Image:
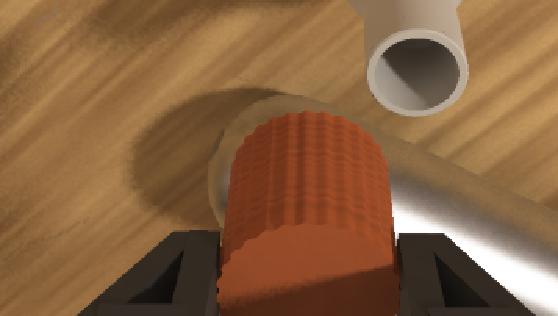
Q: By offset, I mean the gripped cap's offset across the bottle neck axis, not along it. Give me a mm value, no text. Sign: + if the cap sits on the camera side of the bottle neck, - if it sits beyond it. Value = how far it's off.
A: -4
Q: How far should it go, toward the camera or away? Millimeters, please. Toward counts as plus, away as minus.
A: +4 mm
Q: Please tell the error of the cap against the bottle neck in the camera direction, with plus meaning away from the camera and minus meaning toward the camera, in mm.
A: +4 mm
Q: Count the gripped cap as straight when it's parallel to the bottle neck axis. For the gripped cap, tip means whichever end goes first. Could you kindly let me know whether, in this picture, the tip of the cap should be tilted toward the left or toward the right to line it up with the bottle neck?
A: The tip should be tilted toward the right.
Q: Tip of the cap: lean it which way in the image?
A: Right
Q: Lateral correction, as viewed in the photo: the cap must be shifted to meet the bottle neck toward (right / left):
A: Right
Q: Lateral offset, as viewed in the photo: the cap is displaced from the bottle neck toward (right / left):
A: Left
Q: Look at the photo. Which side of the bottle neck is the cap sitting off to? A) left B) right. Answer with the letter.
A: A
